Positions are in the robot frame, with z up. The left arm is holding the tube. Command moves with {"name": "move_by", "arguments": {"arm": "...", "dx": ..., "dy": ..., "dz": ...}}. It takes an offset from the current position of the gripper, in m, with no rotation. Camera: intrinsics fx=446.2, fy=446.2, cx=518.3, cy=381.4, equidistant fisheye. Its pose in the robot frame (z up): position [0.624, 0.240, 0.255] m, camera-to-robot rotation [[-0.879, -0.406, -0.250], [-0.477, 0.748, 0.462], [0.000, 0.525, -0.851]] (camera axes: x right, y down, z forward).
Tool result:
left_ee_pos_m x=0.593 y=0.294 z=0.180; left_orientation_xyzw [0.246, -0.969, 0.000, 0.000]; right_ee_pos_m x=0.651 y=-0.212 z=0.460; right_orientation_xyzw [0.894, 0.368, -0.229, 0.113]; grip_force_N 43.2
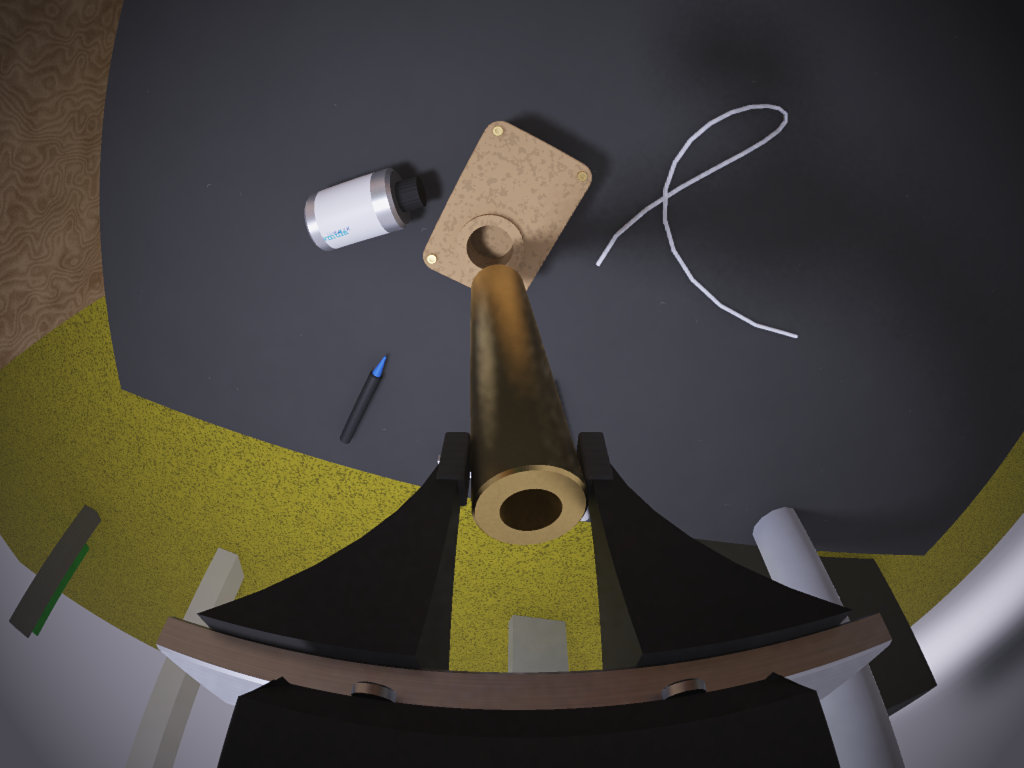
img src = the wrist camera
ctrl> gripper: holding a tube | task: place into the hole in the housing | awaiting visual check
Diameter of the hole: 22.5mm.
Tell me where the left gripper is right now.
x=0.593 y=0.294 z=0.180
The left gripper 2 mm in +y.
{"name": "move_by", "arguments": {"arm": "left", "dx": 0.000, "dy": 0.002, "dz": 0.000}}
